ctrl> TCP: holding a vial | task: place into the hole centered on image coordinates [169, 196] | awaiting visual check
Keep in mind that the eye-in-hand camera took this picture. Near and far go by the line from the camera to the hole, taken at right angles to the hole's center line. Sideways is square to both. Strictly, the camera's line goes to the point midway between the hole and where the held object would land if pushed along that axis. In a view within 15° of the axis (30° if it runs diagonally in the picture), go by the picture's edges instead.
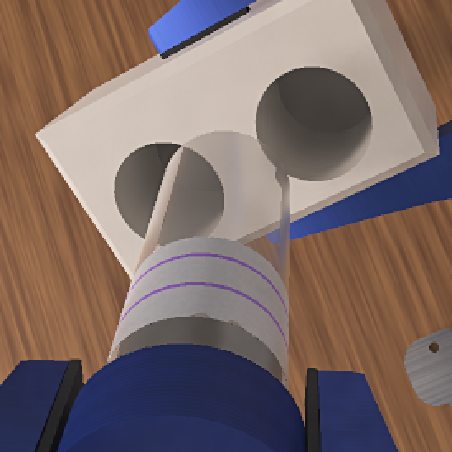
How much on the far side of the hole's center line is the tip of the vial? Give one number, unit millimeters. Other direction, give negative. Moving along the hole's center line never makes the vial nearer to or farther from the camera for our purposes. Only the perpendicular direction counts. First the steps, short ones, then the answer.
Tip at [227, 188], hole at [169, 196]
Gap along the axis ≈ 25.2 mm
Pushed straight in, it lands at [249, 147]
Its miss has a component of 84.0 px towards the camera
Scale that way ≈ 4.29 px/mm
Offset = 84.0 / 4.29 = 19.6 mm
So: -19.6

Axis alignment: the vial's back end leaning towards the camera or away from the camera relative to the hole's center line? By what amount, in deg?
away, 1°

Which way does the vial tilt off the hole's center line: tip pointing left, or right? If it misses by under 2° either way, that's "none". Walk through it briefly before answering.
Tip at [227, 188]
50 mm back along its center line: [203, 344]
If it were straight, that would be at [160, 313]
The difference has a component of 53.1 px right
At about 7.31 px/mm, that's 53.1 / 7.31 = 7.3 mm
Its back end leans asin(7.3 / 50) = 8° that way, so its tip points left
So: left

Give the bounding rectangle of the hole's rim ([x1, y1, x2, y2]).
[114, 142, 224, 247]
